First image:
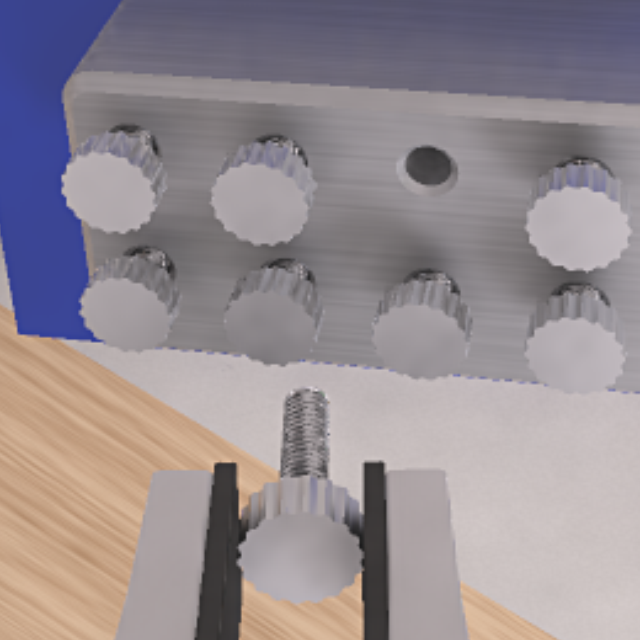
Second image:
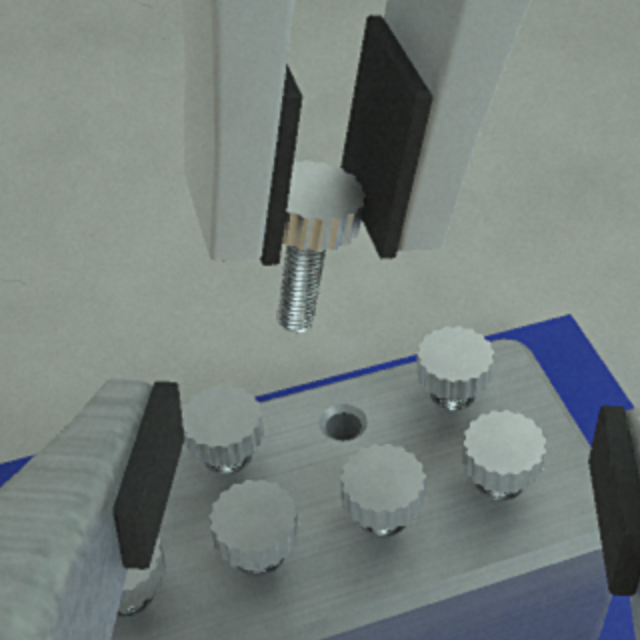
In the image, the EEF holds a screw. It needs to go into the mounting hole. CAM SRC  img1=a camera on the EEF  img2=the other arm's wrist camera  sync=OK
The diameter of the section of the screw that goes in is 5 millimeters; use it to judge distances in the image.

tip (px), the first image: [307, 403]
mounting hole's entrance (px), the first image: [427, 170]
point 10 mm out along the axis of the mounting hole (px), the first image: [414, 220]
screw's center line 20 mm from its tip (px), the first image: [301, 553]
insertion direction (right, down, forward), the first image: [0.18, -0.44, 0.88]
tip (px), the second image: [294, 320]
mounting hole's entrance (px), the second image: [343, 422]
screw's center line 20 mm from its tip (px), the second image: [314, 193]
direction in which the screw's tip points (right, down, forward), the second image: [-0.18, 0.73, 0.66]
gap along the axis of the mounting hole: 32.8 mm
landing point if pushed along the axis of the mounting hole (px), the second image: [307, 473]
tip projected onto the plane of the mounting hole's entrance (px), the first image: [363, 217]
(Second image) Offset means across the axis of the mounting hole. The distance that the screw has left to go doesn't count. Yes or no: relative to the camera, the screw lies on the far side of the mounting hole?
No
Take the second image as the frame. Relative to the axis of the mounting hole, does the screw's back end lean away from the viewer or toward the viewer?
away
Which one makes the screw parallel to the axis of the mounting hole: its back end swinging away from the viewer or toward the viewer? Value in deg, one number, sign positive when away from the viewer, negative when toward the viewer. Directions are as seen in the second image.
-3
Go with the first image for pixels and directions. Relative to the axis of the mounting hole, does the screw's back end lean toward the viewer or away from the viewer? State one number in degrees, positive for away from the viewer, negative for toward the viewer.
-3
